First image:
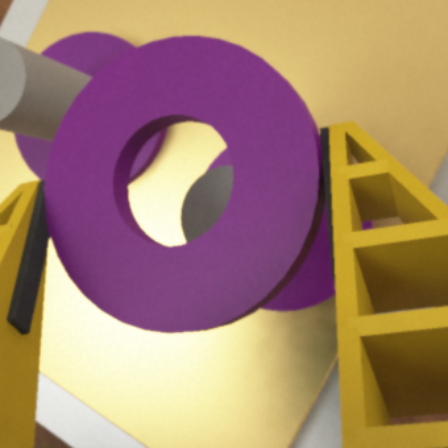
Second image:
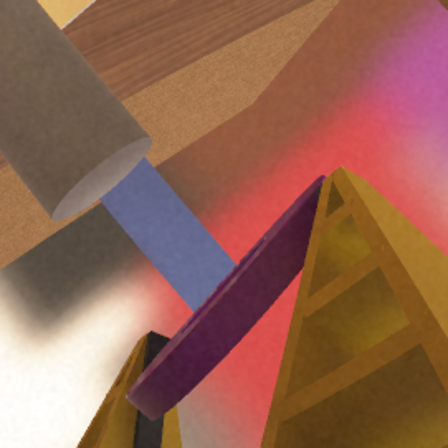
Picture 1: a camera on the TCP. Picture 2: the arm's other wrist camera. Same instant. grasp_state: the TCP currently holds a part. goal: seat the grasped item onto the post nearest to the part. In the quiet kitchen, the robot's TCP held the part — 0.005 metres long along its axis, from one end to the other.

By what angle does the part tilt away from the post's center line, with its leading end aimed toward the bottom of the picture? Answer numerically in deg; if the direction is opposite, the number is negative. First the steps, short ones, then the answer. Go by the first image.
Leading end at (184,183)
10 mm back along its center line: (157,174)
If it were straight, that would be at (163,180)
The difference has a component of 6.3 px toward the top of the picture
At about 6.83 px/mm, that's 6.3 / 6.83 = 0.9 mm
Its rear end leans asin(0.9 / 10) = 5° that way, so its leading end points toward the bottom of the picture
So: 5

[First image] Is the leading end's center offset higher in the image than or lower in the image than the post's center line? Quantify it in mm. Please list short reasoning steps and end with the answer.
Leading end at (184,183), post at (229,217)
Gap along the axis ≈ 23.9 mm
Pushed straight on, it lands at (223,190)
Its miss has a component of 27.1 px toward the top of the picture
Scale that way ≈ 5.32 px/mm
Offset = 27.1 / 5.32 = 5.1 mm
So: 5.1 mm higher

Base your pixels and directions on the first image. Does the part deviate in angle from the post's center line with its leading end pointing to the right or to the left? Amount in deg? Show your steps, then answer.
Leading end at (184,183)
10 mm back along its center line: (157,174)
If it were straight, that would be at (163,180)
The difference has a component of 6.5 px to the left
At about 6.44 px/mm, that's 6.5 / 6.44 = 1.0 mm
Its rear end leans asin(1.0 / 10) = 6° that way, so its leading end points to the right
So: 6° right
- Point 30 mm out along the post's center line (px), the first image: (178,215)
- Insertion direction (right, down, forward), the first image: [0.29, 0.10, 0.95]
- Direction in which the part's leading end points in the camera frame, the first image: [0.39, 0.19, 0.90]
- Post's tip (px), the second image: (102,180)
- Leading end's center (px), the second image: (223,285)
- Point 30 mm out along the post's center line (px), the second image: (231,332)
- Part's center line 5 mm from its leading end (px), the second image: (247,306)
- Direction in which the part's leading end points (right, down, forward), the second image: [-0.75, -0.66, 0.04]
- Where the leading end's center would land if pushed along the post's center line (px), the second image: (124,168)

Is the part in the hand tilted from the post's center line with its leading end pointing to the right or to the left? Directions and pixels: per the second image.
Left

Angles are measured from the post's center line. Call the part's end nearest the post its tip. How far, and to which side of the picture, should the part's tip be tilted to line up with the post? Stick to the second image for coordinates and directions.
8° to the right
